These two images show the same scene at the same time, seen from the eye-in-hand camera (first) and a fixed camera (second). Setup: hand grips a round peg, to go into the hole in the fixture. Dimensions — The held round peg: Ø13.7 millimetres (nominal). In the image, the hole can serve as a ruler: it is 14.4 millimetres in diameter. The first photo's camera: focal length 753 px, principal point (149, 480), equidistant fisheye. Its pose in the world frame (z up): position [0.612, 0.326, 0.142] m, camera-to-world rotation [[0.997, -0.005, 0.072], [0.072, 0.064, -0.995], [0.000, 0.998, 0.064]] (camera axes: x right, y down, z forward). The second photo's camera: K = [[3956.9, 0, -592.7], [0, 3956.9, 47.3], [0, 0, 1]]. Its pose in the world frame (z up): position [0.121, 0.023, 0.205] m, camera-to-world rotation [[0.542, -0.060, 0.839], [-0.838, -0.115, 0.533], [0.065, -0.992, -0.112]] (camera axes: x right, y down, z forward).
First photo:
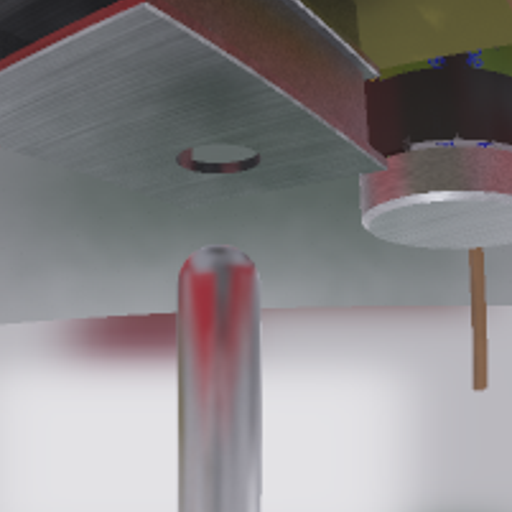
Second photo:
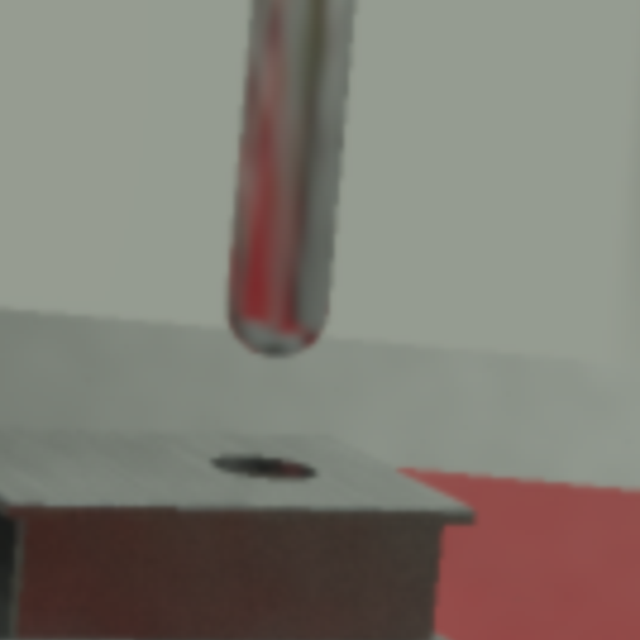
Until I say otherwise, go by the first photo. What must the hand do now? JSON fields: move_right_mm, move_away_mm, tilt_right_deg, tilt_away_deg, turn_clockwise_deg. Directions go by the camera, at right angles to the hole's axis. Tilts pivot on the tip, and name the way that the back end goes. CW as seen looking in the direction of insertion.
{"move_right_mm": 0.2, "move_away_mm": 0.2, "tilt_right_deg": 0, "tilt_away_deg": 0, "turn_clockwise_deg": 0}

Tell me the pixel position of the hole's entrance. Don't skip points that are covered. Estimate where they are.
(218, 159)

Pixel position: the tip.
(218, 246)

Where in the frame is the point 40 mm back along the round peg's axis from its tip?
(219, 489)

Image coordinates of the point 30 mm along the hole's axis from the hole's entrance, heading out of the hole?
(220, 333)

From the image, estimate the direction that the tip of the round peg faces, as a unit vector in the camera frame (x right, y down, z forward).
[0.00, -1.00, -0.06]

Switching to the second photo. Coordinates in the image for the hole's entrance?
(264, 467)

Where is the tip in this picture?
(272, 356)

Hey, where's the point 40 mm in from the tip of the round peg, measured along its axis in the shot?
(297, 64)

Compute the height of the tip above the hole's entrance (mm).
15.4 mm

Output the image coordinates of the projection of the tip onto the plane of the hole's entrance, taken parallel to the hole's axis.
(262, 467)

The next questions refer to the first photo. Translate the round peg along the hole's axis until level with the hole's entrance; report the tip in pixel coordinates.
(217, 159)
